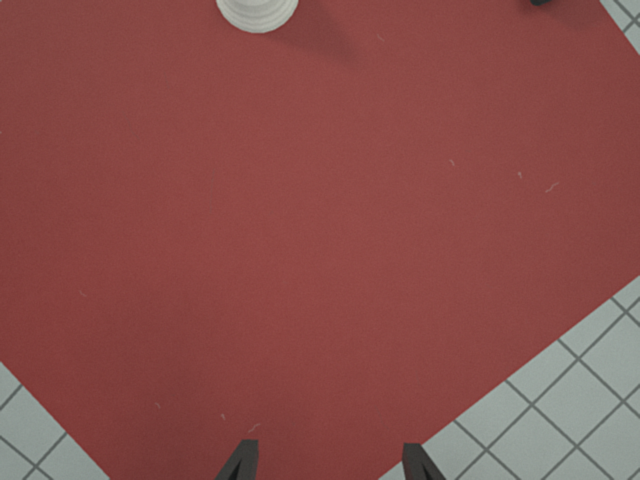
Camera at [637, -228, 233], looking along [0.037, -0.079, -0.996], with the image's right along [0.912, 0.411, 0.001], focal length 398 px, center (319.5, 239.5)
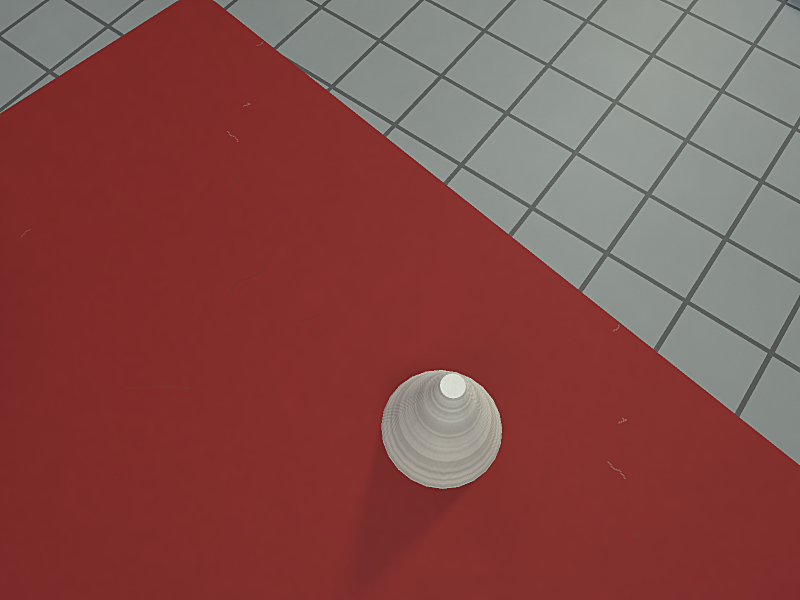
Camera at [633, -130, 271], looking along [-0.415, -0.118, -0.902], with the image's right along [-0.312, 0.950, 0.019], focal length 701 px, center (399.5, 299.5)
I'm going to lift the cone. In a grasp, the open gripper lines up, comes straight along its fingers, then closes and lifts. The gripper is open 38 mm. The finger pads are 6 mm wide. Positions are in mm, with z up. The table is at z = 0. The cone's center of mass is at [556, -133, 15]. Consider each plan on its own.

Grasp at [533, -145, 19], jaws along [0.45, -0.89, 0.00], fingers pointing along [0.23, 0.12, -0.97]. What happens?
The fingers miss it, and close on air.

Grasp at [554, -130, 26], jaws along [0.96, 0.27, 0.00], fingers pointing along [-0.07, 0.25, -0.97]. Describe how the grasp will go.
It's held firmly, and lifts cleanly.

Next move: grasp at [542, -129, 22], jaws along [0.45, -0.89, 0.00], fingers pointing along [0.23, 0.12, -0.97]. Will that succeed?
No.
